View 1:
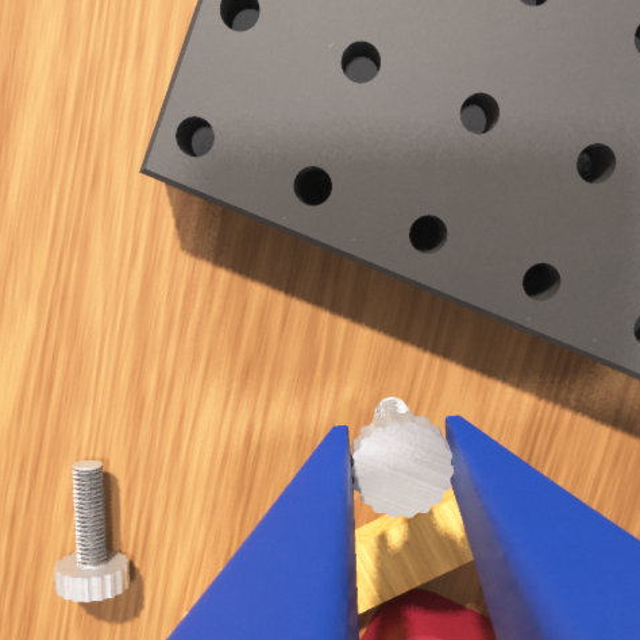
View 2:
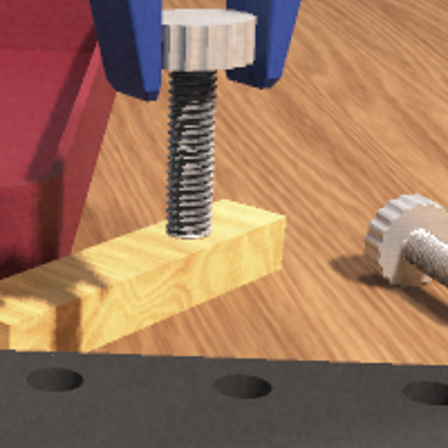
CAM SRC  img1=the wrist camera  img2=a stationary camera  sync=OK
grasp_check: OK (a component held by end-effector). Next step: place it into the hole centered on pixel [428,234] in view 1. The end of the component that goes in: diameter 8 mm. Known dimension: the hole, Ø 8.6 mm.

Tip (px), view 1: (391, 413)
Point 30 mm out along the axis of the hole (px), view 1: (442, 239)
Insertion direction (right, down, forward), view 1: [0.02, -0.23, 0.97]
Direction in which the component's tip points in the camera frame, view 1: [0.01, -0.30, 0.95]
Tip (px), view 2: (188, 233)
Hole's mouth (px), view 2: (242, 386)
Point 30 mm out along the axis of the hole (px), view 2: (262, 187)
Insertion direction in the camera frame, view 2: [-0.02, 0.85, 0.52]
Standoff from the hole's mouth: 0.98 cm
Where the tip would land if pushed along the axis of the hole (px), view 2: (184, 289)
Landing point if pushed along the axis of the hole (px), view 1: (389, 403)
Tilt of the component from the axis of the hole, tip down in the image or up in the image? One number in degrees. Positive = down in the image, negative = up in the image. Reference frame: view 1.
-4
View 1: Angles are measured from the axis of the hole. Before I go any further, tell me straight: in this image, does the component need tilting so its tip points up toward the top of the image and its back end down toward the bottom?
No
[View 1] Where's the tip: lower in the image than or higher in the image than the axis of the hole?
Lower
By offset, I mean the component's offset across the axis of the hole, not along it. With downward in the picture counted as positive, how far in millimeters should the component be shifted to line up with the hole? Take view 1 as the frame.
-38.8 mm
